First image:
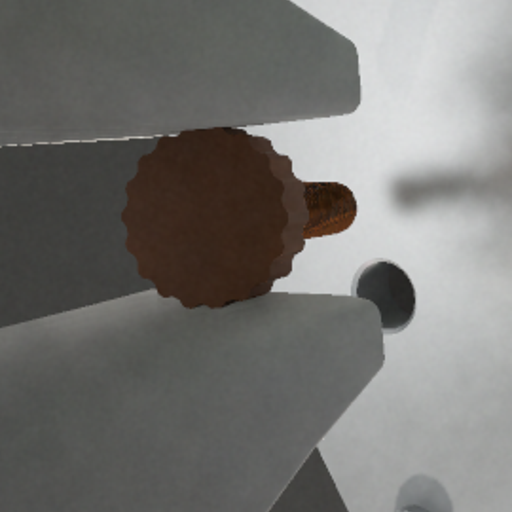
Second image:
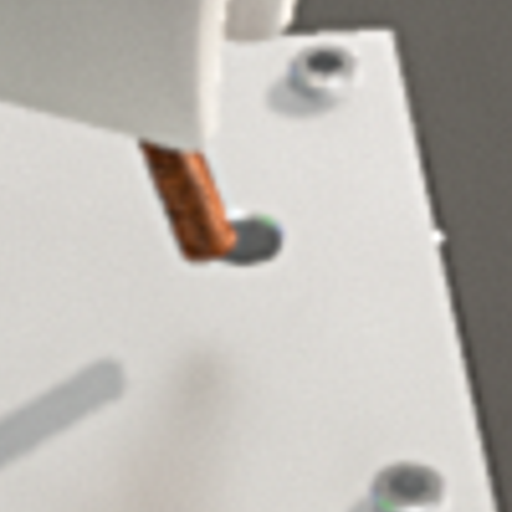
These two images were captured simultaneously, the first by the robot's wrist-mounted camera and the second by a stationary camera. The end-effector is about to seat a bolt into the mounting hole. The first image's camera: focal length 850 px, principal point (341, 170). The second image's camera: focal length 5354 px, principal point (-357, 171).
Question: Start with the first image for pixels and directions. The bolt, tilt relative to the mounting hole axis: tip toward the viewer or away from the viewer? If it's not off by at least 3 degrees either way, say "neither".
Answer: away
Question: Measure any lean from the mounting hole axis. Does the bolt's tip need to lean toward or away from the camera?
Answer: It needs to lean toward the camera.
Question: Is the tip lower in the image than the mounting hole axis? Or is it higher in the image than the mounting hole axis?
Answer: higher
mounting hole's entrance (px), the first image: (382, 296)
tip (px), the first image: (333, 208)
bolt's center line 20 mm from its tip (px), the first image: (209, 216)
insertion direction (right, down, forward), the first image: [0.57, -0.08, 0.82]
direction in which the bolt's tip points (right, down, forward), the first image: [0.32, 0.02, 0.95]
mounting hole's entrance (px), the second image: (243, 238)
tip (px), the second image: (208, 247)
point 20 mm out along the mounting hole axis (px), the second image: (243, 6)
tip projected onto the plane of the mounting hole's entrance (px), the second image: (209, 303)
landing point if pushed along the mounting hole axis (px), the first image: (369, 201)
